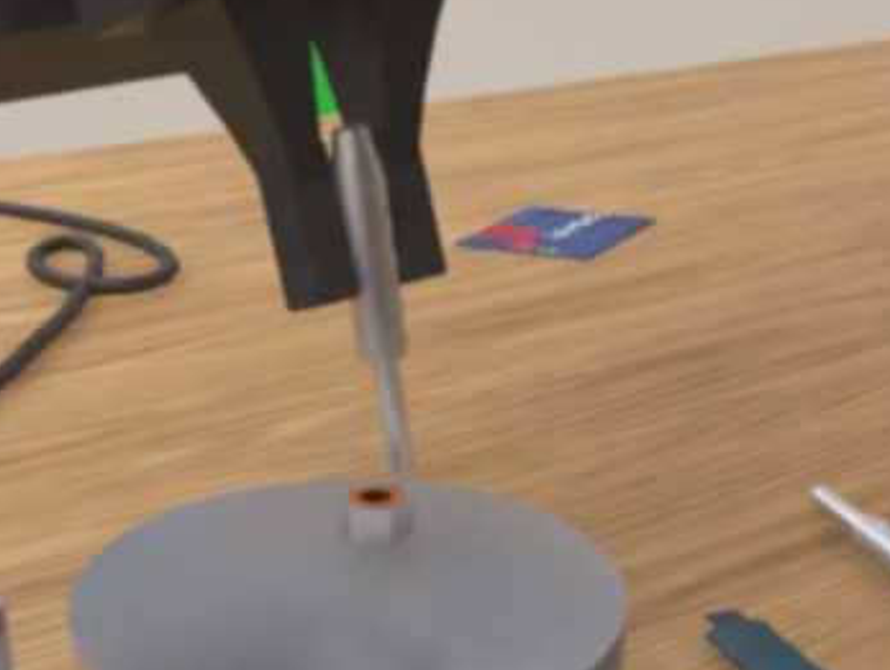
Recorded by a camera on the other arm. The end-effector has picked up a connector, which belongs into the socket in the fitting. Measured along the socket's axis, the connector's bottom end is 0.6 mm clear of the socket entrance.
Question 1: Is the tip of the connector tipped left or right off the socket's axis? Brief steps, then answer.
Tip at (402, 469)
50 mm back along its center line: (349, 130)
If it were straight, that would be at (398, 125)
The difference has a component of 49.2 px left
At about 7.45 px/mm, that's 49.2 / 7.45 = 6.6 mm
Its top leans asin(6.6 / 50) = 8° that way, so its tip points right
=> Right

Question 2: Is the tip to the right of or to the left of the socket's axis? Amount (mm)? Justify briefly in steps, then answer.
Tip at (402, 469), socket at (375, 496)
Gap along the axis ≈ 0.6 mm
Pushed straight in, it lands at (402, 472)
Its miss has a component of 27.2 px right
Scale that way ≈ 6.98 px/mm
Offset = 27.2 / 6.98 = 3.9 mm
=> 3.9 mm right

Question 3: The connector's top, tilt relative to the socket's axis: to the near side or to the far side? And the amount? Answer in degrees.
1° to the near side

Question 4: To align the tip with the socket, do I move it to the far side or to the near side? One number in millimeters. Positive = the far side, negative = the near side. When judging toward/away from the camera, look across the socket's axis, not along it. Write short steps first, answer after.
Tip at (402, 469), socket at (375, 496)
Gap along the axis ≈ 0.6 mm
Pushed straight in, it lands at (402, 472)
Its miss has a component of 23.5 px to the far side
Scale that way ≈ 2.73 px/mm
Offset = 23.5 / 2.73 = 8.6 mm
=> -8.6
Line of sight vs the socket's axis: 67°
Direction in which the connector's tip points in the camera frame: [0.17, 0.92, 0.35]
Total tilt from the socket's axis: 8°
